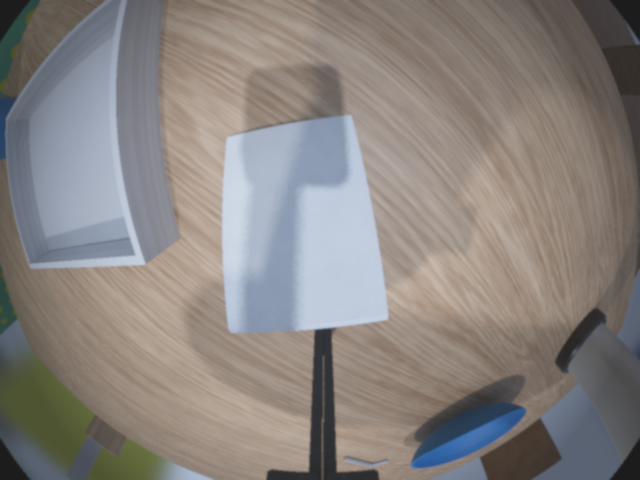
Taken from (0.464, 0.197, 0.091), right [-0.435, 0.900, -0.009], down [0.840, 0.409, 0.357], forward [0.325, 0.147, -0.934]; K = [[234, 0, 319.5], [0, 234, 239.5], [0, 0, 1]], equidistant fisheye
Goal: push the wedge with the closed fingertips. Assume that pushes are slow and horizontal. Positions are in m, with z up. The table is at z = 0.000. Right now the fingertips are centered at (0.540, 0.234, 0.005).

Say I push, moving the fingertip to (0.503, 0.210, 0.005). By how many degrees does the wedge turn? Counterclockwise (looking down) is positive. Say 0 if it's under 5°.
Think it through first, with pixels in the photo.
The push goes from (323, 335) to (308, 257).
In the photo, it goes mostly up.
The center of mass is at (300, 230). Projected to the push's height, it's at (302, 223).
The push's line passes through the center of mass.
Pushing up, through the center of mass, slides it with almost no turn.
Answer: 0

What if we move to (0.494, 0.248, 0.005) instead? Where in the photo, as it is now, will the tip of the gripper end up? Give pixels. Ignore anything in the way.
(396, 275)

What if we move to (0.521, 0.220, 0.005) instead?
(312, 298)

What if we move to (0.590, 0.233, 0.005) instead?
(285, 383)

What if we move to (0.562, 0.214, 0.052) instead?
(253, 426)
